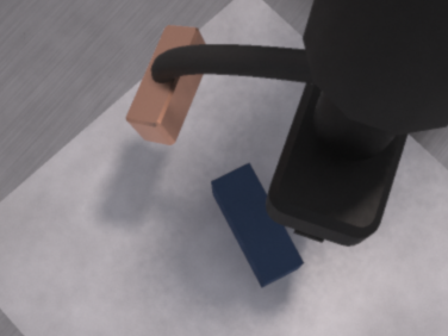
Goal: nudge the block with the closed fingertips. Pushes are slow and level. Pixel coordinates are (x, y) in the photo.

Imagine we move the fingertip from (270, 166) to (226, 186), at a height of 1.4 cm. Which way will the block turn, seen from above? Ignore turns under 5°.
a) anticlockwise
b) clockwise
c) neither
a
